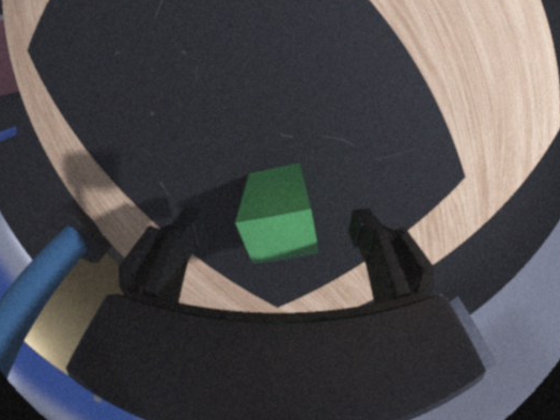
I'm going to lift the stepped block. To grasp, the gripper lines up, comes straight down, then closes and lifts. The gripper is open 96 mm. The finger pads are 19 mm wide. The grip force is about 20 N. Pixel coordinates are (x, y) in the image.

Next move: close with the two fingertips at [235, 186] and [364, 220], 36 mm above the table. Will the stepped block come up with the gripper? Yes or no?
Yes
